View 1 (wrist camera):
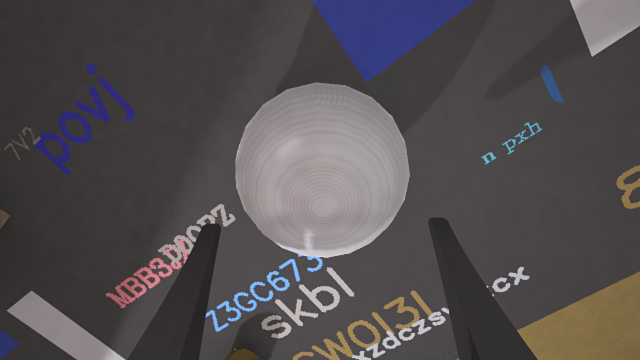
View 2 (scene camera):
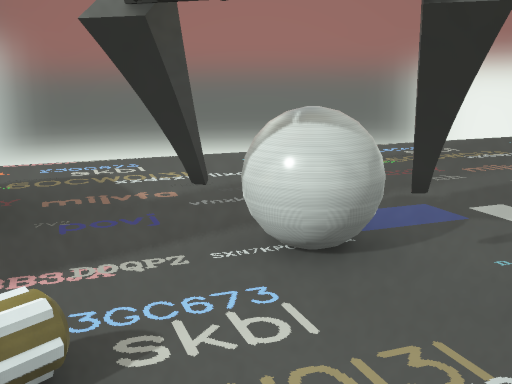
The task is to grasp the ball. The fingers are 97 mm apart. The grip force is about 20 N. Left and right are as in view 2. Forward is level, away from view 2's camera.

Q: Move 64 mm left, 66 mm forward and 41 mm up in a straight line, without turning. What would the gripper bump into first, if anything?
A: The ball
